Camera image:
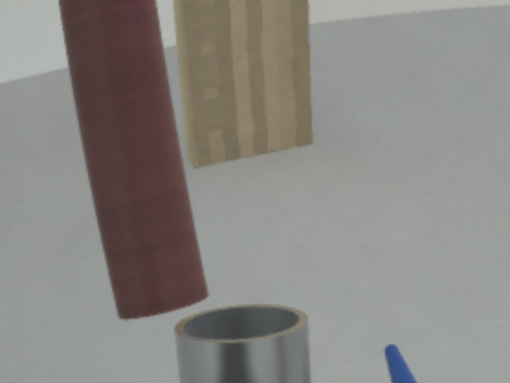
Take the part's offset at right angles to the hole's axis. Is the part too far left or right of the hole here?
left
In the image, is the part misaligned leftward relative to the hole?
Yes
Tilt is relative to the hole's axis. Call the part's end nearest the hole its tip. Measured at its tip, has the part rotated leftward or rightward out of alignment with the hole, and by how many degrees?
Rightward, 7.4°
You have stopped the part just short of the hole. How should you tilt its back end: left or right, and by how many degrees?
Right, 7.4°
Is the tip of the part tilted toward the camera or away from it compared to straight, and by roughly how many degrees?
Toward the camera, 5.1°
